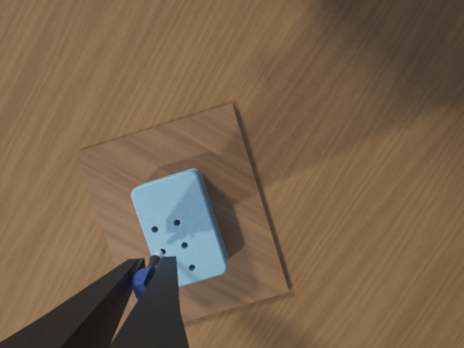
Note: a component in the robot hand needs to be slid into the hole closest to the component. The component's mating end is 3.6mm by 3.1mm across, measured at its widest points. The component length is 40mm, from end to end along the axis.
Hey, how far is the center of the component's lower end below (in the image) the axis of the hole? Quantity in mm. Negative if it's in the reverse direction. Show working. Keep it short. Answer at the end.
Leading end at (159, 253), hole at (162, 252)
Gap along the axis ≈ 6.7 mm
Pushed straight in, it lands at (162, 248)
Its miss has a component of 3.2 px up in the image
Scale that way ≈ 1.73 px/mm
Offset = 3.2 / 1.73 = 1.8 mm
Answer: -1.8

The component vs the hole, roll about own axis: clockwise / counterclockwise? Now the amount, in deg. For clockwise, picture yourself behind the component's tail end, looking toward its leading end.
Hard to tell from this view: probably between 7° clockwise and 31° counterclockwise. I'd look again from closer, or from another side.

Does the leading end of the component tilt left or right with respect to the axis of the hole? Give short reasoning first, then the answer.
Leading end at (159, 253)
30 mm back along its center line: (146, 280)
If it were straight, that would be at (143, 277)
The difference has a component of 2.7 px right
At about 2.23 px/mm, that's 2.7 / 2.23 = 1.2 mm
Its tail end leans asin(1.2 / 30) = 2° that way, so its leading end points left
Answer: left

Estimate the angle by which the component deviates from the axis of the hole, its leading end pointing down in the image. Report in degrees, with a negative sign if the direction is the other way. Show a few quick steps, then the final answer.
Leading end at (159, 253)
30 mm back along its center line: (146, 280)
If it were straight, that would be at (143, 277)
The difference has a component of 3.1 px down in the image
At about 2.15 px/mm, that's 3.1 / 2.15 = 1.4 mm
Its tail end leans asin(1.4 / 30) = 3° that way, so its leading end points up in the image
Answer: -3
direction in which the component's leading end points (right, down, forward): [-0.03, -0.16, 0.99]
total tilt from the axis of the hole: 4°
